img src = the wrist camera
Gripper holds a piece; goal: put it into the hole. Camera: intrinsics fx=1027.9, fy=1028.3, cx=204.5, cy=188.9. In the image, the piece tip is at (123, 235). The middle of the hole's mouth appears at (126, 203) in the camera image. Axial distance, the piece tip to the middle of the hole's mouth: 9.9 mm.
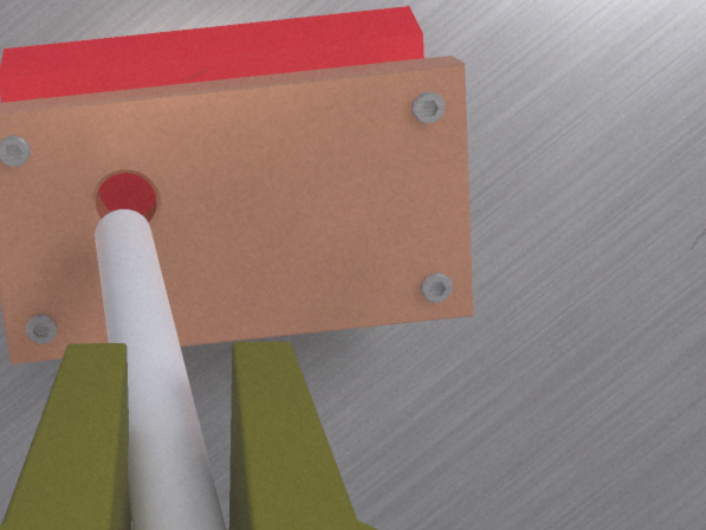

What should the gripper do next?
Swing the piece's rear end 9° left and 6° to the near side, pivoting on its tip. Move the piece 1.4 mm to the near side. Then push it straight in.
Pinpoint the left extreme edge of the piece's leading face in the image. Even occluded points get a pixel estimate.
(95, 232)
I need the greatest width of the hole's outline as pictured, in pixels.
62 px
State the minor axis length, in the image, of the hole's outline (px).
59 px
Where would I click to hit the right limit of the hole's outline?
(156, 209)
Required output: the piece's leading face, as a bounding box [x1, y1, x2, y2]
[94, 209, 151, 260]
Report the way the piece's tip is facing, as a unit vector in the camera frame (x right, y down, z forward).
[-0.15, -0.38, 0.91]
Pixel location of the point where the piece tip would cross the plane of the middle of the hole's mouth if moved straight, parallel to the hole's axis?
(126, 213)
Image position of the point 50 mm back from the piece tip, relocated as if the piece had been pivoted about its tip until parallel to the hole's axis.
(92, 415)
